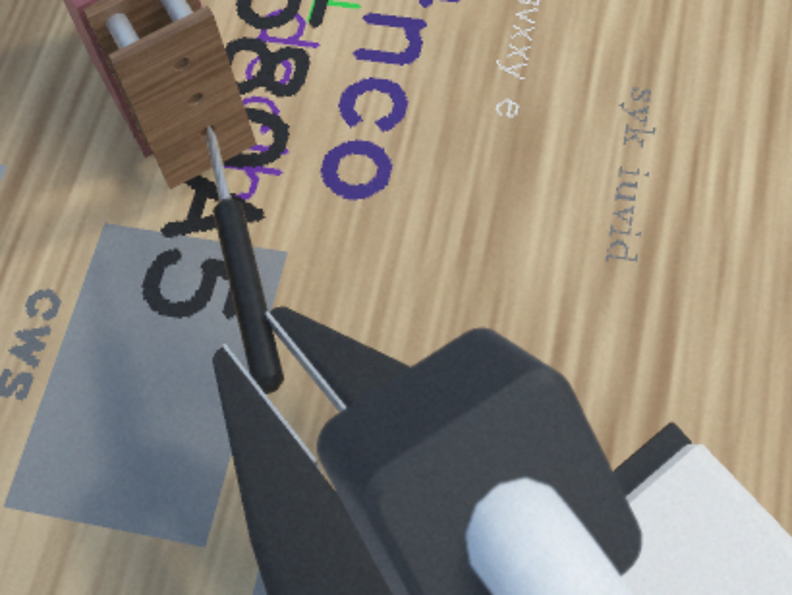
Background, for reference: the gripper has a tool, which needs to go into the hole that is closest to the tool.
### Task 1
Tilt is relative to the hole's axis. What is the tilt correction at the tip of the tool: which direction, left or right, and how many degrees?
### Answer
Left, 14°
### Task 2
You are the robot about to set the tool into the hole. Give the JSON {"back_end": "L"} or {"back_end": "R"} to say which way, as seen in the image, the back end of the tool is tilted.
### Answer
{"back_end": "L"}
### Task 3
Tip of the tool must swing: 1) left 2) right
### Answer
1
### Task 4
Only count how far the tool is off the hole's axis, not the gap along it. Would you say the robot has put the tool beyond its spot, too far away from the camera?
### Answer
No
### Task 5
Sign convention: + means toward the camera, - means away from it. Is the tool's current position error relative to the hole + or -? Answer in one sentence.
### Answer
The error is +.
